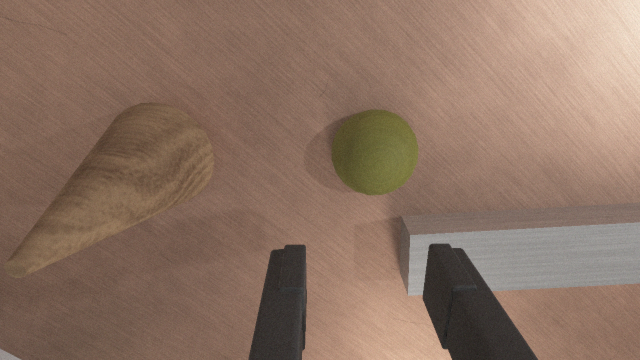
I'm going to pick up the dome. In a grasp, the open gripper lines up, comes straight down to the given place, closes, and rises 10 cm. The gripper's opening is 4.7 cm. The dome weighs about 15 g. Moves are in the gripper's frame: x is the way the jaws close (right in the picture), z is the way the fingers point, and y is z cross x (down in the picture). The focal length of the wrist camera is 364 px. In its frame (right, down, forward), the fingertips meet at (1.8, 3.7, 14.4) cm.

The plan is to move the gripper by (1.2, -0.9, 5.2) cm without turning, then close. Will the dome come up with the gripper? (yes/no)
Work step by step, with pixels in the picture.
Open fingertips: (332, 197) and (422, 196)
Their height above the table: 1.3 cm
Way in: clear.
The fingers overlap it by 0.9 cm from their tips.
They meet a corner or a slope.
That's too steep for friction to hold.
Answer: no

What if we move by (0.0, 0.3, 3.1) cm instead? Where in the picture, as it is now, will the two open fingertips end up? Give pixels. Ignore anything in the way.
(308, 238) and (406, 238)

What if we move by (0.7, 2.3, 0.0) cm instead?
(324, 319) and (436, 318)
